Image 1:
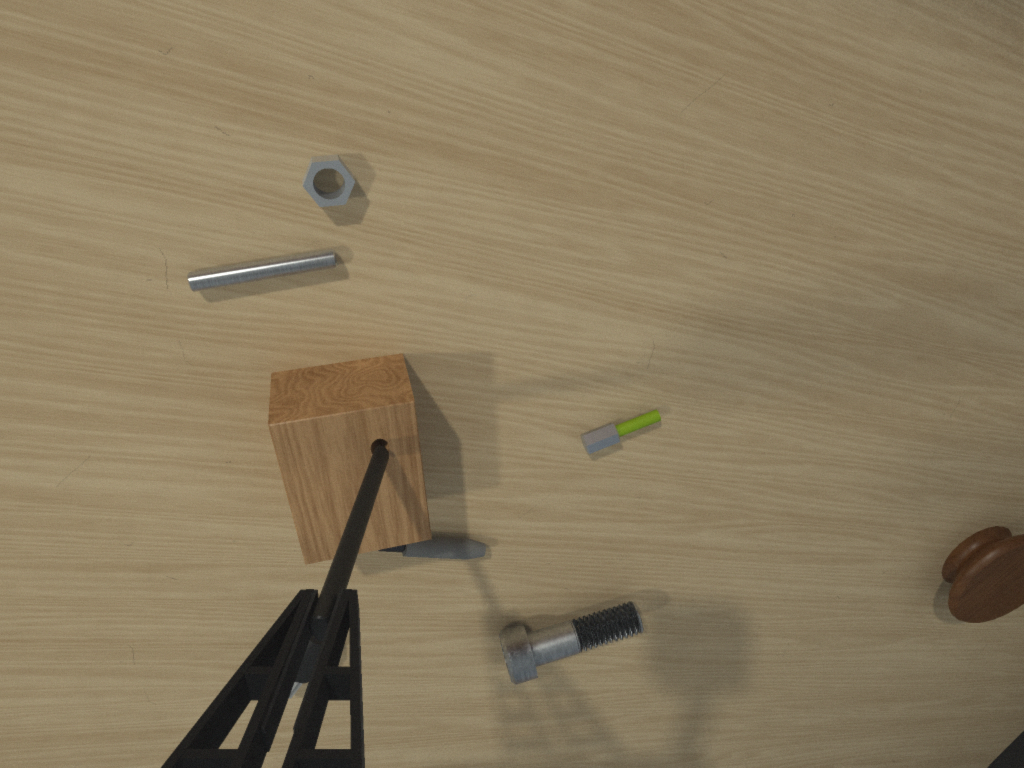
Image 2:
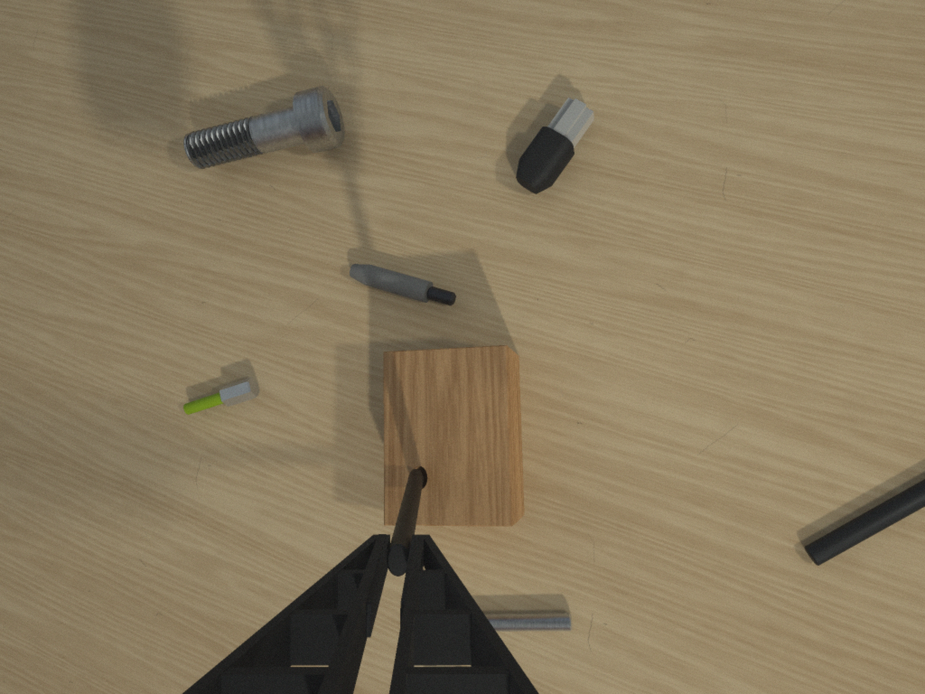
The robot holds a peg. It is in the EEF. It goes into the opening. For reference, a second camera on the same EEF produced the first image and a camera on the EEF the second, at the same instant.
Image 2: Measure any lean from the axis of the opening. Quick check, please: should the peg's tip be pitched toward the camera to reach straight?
Yes

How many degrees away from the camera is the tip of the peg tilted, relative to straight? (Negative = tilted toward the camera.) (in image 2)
12.0°

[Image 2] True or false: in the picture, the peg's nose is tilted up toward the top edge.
True

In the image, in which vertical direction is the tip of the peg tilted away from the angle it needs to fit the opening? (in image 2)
Up
